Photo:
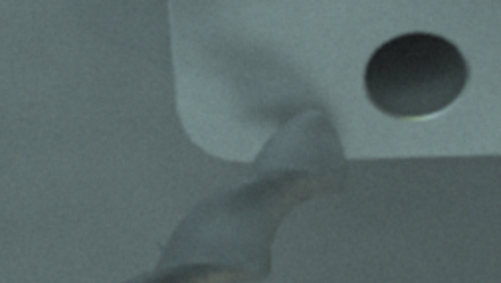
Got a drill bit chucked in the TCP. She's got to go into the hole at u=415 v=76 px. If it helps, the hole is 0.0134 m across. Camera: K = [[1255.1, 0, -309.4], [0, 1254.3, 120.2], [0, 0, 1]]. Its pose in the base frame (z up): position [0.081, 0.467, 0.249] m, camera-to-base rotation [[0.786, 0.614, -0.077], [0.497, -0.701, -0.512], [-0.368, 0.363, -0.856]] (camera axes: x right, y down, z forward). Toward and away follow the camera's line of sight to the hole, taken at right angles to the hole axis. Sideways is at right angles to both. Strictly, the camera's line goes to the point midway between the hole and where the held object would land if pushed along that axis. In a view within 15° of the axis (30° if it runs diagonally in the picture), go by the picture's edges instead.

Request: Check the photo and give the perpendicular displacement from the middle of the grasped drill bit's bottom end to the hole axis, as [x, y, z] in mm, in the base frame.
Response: [2.2, 16.1, 0.0]
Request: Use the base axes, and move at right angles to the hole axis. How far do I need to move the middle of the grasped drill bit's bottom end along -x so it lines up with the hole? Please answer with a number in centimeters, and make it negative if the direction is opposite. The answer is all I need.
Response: -0.22
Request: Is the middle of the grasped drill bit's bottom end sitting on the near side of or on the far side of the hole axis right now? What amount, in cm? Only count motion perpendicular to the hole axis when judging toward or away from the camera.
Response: 0.74 cm to the far side
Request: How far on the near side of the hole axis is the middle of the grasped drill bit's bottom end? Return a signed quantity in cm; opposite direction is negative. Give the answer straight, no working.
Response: -0.74
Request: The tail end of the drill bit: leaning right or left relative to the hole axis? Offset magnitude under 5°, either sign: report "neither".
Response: Left
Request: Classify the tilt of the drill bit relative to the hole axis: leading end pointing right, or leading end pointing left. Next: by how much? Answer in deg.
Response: 19° right
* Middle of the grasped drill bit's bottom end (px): (322, 147)
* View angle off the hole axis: 21°
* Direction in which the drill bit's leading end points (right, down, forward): [0.66, -0.32, 0.67]
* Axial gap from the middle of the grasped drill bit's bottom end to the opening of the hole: 0.24 cm
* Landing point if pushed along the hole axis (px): (322, 141)
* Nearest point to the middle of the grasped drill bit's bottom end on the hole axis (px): (417, 81)
